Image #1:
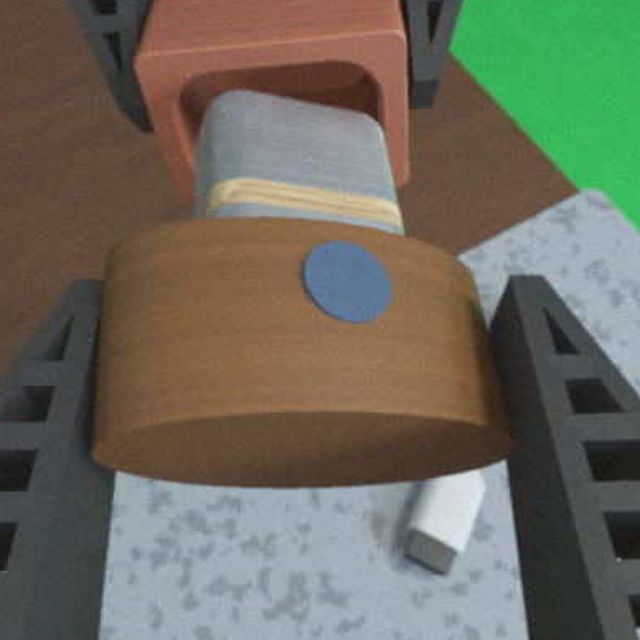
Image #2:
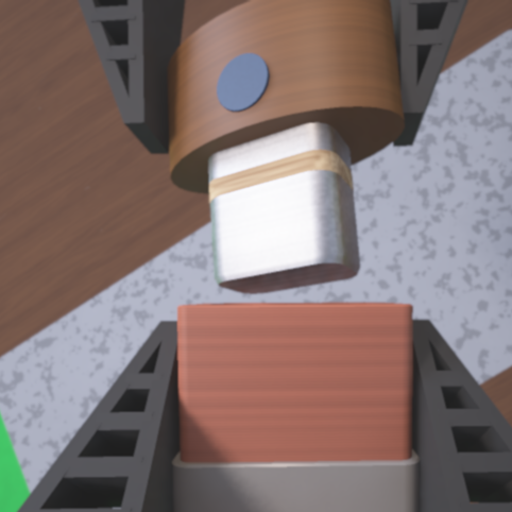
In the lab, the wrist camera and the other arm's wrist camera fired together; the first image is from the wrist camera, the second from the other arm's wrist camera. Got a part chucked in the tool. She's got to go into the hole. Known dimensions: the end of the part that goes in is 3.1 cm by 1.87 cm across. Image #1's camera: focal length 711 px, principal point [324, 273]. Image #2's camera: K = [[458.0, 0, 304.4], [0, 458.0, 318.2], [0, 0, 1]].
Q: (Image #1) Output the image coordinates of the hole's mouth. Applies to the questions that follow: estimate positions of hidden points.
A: [280, 127]
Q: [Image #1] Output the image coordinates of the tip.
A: [288, 138]
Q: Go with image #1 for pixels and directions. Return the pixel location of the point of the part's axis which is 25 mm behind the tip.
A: [301, 257]
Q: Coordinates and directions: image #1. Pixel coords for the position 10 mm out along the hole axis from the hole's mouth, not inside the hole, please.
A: [279, 162]
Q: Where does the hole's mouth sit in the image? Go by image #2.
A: [295, 303]
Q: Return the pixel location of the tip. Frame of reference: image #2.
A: [287, 280]
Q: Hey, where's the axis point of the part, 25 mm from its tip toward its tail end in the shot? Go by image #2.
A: [280, 174]
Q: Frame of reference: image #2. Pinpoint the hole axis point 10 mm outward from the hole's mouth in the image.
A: [295, 258]
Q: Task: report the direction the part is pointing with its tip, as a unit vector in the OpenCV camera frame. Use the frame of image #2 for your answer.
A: [0.07, 0.99, -0.14]
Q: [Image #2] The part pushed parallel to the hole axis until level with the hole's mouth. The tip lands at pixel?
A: [287, 303]
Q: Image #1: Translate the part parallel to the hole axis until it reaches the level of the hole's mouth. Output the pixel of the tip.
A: [289, 120]
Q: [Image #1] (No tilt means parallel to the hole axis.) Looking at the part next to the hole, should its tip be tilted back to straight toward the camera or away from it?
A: Its tip should be tilted back away from the camera.
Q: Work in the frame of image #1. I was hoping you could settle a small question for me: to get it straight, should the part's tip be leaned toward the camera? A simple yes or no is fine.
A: No
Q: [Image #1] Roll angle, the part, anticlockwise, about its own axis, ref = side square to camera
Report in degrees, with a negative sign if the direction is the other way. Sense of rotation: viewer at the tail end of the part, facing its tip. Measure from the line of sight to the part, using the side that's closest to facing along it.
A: -22
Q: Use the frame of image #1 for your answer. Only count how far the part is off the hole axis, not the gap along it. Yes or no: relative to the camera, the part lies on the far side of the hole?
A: No
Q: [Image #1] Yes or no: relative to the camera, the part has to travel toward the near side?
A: No
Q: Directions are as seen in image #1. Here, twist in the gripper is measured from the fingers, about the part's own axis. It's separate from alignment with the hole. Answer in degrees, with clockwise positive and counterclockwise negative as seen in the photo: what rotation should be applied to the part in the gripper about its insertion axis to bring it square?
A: -20°
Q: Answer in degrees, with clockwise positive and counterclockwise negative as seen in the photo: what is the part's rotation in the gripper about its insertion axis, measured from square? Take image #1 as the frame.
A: +20°
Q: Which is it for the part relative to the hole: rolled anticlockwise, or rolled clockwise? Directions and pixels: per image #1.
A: Clockwise
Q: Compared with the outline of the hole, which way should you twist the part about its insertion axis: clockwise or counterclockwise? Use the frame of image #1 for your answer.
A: Twist it counterclockwise.
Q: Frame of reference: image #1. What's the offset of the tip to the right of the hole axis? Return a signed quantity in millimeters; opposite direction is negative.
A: 1.5
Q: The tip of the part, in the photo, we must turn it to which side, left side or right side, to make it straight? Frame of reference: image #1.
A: right
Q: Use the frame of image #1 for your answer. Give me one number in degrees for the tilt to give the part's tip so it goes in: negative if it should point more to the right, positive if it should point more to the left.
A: -5°
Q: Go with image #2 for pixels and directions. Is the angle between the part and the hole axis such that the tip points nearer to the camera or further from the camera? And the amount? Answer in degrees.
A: 11 degrees nearer
